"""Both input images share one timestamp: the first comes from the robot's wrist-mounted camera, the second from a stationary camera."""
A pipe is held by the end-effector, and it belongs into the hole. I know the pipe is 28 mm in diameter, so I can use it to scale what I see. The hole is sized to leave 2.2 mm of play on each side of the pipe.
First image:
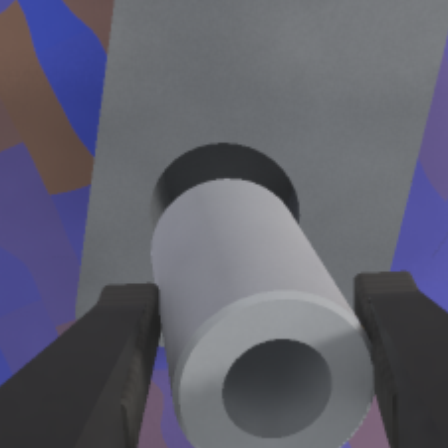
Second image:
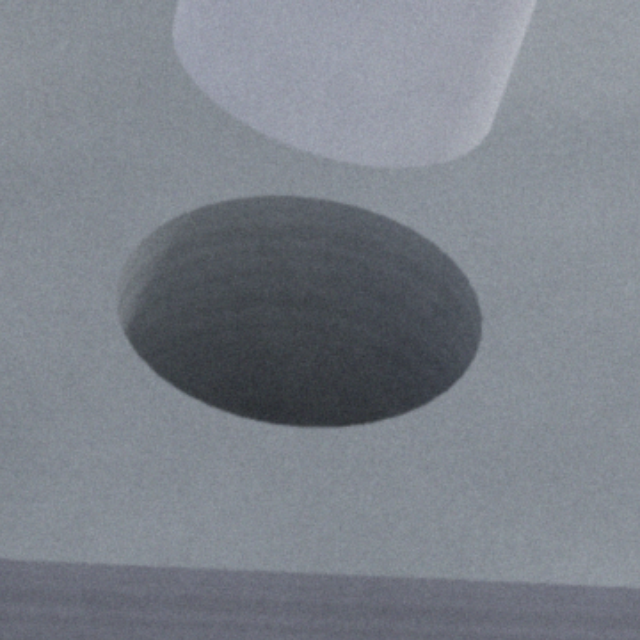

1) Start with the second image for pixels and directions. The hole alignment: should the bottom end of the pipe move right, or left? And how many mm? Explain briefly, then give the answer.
Leading end at [334, 68], hole at [300, 307]
Gap along the axis ≈ 23.9 mm
Pushed straight in, it lands at [308, 290]
Its miss has a component of 6.4 px right
Scale that way ≈ 11.33 px/mm
Offset = 6.4 / 11.33 = 0.6 mm
So: 0.6 mm left

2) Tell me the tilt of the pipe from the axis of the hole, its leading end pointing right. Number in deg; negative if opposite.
-10

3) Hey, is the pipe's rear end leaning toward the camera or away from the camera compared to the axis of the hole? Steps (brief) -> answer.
If it were straight, the pipe would be seen about 56° from end-on
It's seen about 60° from end-on
Its rear end leans 60 - 56 = 4° away from the camera, so its leading end points toward the camera
So: Away

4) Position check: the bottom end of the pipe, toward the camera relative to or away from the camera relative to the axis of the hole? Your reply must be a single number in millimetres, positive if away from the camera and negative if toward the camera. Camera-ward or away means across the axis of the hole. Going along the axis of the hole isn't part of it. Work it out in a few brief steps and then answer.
The second image: leading end at [334, 68], hole at [300, 307]
The first image: leading end at [225, 249], hole at [224, 215]
Let g be the gap along the axis, d the offset away from the second image's camera, and s the offset to the right in the second image
s ≈ 0.6 mm
In the second image it looks 20.2 mm out along the axis: 0.78 g + 0.62 d = 20.2
In the first image it looks 6.4 mm out along the axis: 0.36 g - 0.92 d + 0.15 s = 6.4
Solving: g = 23.9 mm, d = 2.5 mm
So: 2.5
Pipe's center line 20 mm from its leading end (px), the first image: [242, 295]
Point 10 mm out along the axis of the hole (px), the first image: [222, 232]
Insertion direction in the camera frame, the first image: [0.04, -0.29, 0.96]
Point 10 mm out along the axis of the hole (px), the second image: [310, 216]
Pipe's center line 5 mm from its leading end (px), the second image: [351, 18]
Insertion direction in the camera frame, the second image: [-0.12, 0.74, 0.67]
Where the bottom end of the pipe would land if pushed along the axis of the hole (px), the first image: [230, 205]
